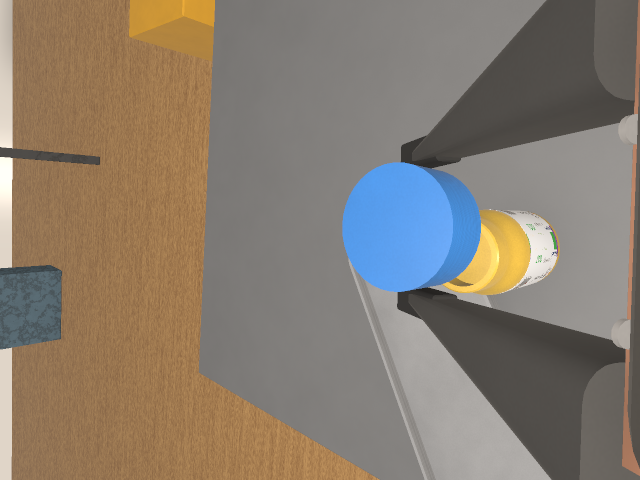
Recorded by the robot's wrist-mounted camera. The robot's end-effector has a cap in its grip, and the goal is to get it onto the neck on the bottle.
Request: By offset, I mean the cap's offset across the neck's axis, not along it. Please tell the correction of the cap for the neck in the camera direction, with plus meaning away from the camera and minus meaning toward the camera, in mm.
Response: +18.2 mm
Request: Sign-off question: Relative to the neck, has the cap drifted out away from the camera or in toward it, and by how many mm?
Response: In toward the camera, 18.2 mm
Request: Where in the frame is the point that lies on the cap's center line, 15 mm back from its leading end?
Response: (403, 227)
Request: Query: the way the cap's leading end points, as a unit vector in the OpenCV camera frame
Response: [0.66, 0.00, 0.75]
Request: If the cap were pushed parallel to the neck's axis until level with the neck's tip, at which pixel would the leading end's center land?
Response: (493, 226)
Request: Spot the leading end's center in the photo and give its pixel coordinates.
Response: (424, 227)
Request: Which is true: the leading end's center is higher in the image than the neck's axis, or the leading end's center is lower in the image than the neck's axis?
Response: Higher
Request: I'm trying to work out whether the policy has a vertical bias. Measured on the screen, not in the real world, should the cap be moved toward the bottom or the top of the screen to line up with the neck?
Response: Bottom
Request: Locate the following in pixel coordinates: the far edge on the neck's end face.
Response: (428, 257)
